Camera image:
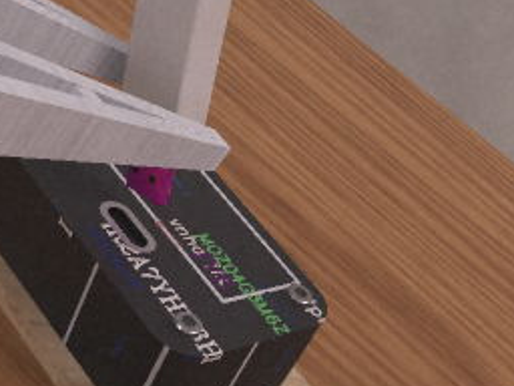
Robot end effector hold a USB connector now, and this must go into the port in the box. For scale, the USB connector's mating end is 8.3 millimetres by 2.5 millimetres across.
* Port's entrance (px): (127, 226)
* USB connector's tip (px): (146, 194)
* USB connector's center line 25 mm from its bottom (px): (179, 22)
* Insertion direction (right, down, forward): [-0.44, 0.67, 0.60]
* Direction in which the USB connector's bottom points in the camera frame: [-0.25, 0.85, 0.46]
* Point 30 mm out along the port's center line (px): (204, 50)
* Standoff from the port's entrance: 4.0 mm
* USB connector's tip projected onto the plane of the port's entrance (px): (137, 215)
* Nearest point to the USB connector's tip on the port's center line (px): (136, 205)
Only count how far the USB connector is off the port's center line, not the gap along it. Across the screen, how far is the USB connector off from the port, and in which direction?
0.6 mm to the right
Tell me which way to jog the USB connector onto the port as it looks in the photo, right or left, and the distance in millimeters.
Left, 0.6 millimeters
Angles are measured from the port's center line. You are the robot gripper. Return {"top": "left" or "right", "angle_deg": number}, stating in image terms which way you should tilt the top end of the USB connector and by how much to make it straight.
{"top": "right", "angle_deg": 12}
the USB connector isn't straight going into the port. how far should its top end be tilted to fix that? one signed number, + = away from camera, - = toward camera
-12°
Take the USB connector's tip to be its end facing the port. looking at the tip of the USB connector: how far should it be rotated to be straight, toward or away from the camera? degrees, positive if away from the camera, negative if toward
+12°
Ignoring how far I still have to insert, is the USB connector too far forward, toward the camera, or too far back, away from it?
It's too far back.
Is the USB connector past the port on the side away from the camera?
Yes
